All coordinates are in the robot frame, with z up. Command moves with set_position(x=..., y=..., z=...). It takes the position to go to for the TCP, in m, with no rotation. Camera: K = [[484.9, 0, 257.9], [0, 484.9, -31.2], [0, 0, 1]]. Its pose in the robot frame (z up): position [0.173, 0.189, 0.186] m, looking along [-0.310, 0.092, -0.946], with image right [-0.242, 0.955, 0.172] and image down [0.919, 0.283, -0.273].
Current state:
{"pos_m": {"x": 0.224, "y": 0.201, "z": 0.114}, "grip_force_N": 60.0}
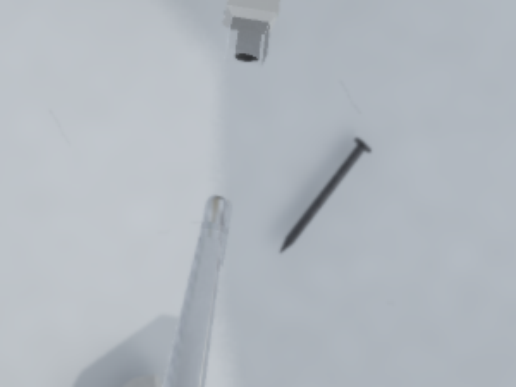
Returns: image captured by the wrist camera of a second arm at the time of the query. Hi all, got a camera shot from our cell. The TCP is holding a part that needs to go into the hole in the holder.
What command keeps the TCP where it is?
set_position(x=0.224, y=0.201, z=0.114)
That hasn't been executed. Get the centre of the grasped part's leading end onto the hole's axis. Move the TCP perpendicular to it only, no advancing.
set_position(x=0.225, y=0.204, z=0.108)
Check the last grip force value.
60.0 N
